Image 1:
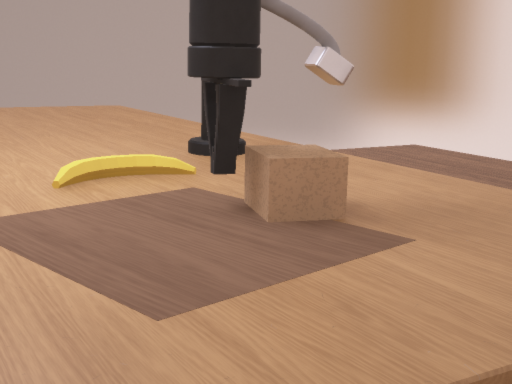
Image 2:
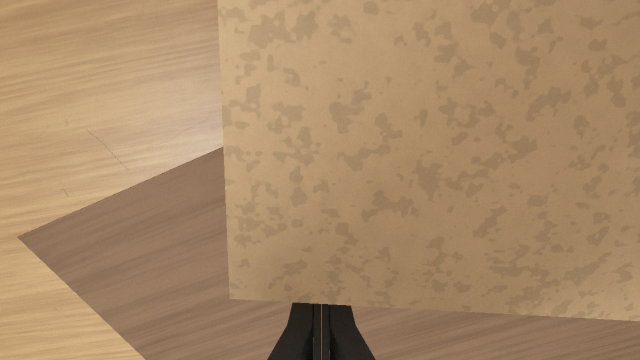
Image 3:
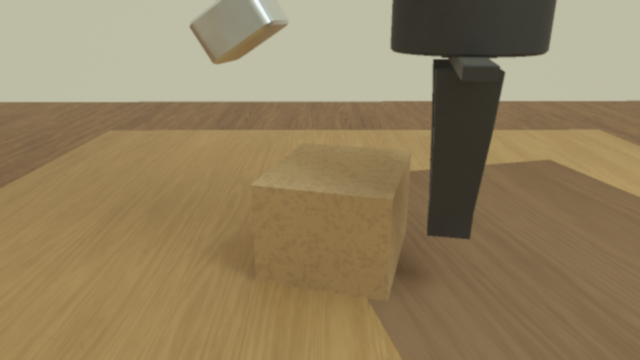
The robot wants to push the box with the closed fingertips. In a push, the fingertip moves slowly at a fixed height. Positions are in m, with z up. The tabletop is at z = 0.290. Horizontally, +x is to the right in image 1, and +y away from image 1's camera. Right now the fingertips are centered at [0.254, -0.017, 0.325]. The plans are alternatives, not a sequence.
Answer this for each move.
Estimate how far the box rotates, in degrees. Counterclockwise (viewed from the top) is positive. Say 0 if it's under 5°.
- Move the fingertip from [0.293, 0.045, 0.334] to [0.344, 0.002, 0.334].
-23
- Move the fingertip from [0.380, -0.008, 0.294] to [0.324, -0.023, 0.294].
0
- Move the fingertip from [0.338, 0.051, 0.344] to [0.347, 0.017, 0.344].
-10
